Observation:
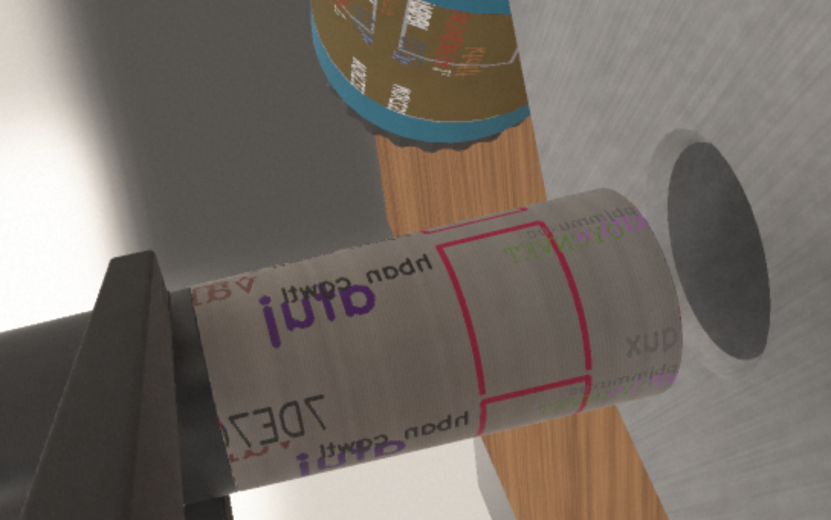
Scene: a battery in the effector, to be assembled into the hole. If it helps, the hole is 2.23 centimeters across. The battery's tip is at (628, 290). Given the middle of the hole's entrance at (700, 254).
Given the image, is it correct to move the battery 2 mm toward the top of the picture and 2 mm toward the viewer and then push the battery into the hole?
Not yet. That move goes the wrong way. Swing the battery's rear end 2° toward the top of the picture and 4° away from the viewer, pivoting on its tip. Shift the battery 2 mm toward the top of the picture and 2 mm away from the viewer. Then slide it straight in.
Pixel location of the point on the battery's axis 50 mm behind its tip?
(138, 405)
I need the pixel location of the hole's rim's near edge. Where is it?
(752, 242)
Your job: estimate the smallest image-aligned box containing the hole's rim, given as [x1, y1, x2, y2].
[652, 145, 759, 362]
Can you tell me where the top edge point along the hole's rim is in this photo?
(673, 148)
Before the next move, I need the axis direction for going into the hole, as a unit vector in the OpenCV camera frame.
[0.97, -0.20, -0.10]
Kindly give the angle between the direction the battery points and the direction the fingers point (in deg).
86°
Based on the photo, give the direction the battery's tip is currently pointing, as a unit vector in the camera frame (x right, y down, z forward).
[0.97, -0.23, -0.03]
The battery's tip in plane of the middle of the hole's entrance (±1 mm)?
no
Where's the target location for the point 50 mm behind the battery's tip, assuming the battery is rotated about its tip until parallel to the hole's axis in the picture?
(139, 386)
